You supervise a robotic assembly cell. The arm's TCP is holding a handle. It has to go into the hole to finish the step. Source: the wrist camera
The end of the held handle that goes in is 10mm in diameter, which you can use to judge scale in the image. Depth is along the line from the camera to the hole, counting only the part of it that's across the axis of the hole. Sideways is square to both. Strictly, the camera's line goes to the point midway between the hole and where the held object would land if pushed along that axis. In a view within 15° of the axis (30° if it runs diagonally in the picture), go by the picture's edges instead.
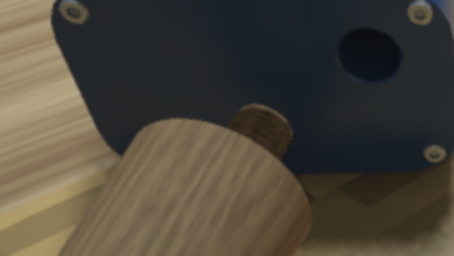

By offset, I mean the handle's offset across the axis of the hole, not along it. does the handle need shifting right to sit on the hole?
yes
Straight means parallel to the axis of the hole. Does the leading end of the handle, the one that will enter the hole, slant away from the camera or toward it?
toward
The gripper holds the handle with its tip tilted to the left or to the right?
The tip is tilted to the right.
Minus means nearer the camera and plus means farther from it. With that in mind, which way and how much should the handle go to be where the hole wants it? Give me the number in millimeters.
-12 mm
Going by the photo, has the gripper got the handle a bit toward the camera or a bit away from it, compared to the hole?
A bit away from the camera, 12 mm.
